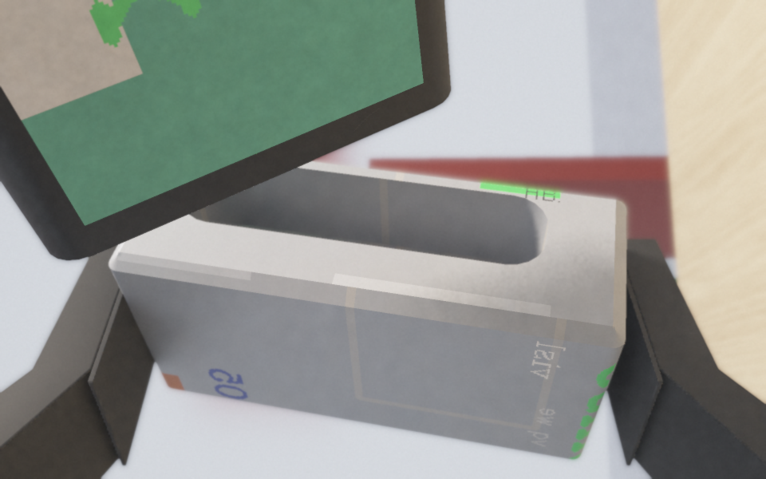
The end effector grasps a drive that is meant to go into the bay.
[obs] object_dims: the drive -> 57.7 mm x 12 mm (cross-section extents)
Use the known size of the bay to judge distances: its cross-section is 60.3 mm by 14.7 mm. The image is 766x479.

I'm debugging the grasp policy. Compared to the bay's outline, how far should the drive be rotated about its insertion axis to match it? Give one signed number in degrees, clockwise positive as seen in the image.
39°

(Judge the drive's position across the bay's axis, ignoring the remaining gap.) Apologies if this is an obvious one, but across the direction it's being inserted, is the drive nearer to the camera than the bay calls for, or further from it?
nearer

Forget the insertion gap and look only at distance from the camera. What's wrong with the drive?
Too close to the camera.

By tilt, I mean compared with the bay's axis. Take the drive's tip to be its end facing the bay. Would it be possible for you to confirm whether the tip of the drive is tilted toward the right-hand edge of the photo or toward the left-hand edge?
It is tilted toward the right-hand edge.

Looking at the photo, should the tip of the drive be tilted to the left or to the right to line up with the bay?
To the left.

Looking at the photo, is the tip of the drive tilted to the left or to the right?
To the right.

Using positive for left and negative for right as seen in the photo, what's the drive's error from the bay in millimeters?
+14.1 mm

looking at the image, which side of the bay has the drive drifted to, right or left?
left

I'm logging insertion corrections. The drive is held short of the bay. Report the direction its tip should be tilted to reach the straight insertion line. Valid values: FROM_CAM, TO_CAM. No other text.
FROM_CAM

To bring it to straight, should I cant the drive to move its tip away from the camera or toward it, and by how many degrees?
Tip away from the camera, 3°
